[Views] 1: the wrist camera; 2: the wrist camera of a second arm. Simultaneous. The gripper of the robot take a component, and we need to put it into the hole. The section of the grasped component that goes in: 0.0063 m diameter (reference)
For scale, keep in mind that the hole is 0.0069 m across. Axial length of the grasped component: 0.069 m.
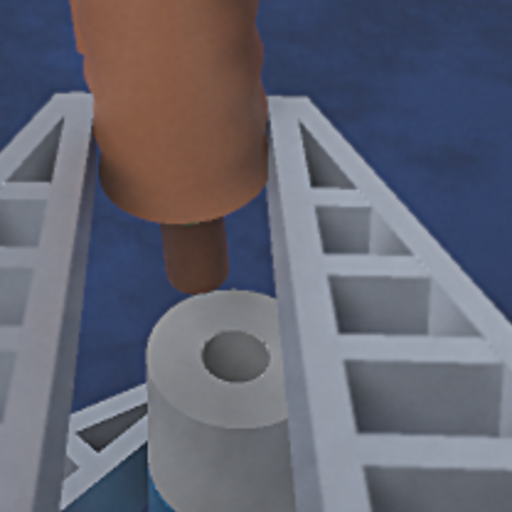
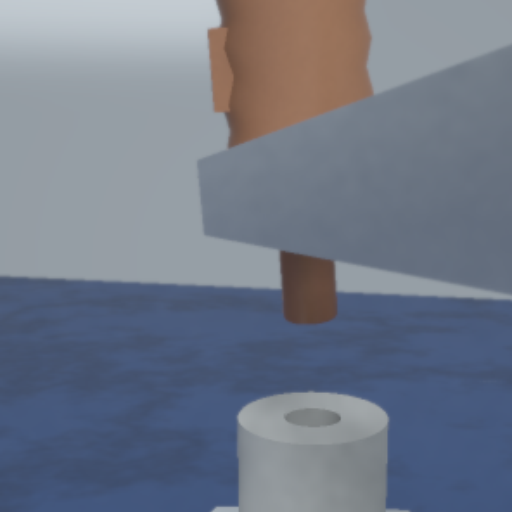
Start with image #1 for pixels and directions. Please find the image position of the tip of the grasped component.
[198, 272]
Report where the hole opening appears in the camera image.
[235, 355]
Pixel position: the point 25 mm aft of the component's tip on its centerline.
[173, 56]
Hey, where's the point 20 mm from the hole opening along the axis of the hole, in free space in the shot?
[237, 198]
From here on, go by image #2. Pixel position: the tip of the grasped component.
[310, 316]
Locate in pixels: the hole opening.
[312, 416]
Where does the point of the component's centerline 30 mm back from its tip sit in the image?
[294, 50]
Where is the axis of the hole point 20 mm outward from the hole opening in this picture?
[314, 257]
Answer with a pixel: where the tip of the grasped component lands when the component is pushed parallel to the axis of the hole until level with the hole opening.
[309, 432]
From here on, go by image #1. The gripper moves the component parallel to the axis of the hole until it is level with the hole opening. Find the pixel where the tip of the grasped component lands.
[197, 382]
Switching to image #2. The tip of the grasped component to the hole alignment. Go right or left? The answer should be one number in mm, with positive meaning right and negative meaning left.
0.4
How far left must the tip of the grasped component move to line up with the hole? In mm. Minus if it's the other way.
-0.4
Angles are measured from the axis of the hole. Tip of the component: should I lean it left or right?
Left.
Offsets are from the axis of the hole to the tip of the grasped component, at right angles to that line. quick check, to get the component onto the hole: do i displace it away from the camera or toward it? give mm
away from the camera, 5.4 mm
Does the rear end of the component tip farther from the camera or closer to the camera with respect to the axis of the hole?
closer
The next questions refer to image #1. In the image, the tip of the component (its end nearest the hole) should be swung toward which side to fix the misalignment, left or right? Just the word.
left
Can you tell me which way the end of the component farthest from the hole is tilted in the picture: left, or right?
Left
